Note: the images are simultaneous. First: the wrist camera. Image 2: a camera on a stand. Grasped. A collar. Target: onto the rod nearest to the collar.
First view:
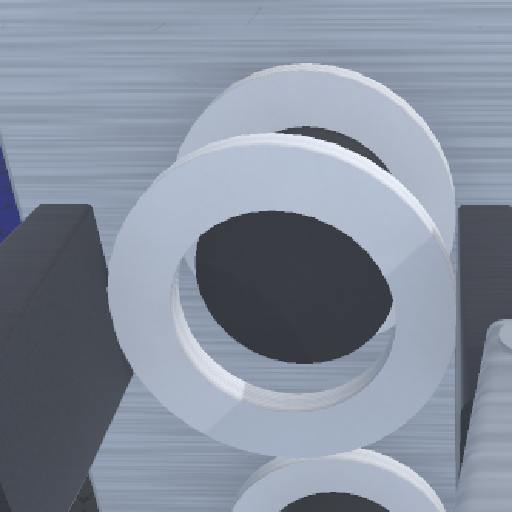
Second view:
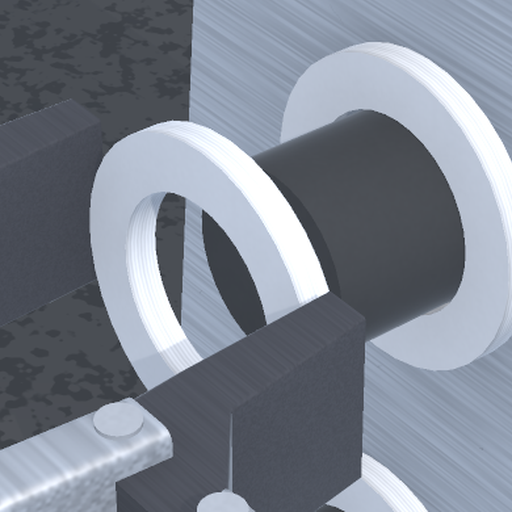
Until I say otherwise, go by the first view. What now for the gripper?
It's lined up and straight, so slide it straight on.
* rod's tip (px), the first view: (295, 277)
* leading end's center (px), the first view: (288, 301)
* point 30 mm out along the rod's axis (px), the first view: (251, 422)
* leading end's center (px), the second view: (225, 287)
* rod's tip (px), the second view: (269, 267)
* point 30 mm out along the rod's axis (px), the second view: (41, 370)
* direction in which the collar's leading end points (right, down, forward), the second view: [0.78, -0.33, 0.53]
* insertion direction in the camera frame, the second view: [0.78, -0.33, 0.53]
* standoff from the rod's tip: 6.2 mm
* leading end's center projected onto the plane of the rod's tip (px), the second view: (269, 267)
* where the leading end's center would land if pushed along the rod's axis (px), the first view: (295, 277)
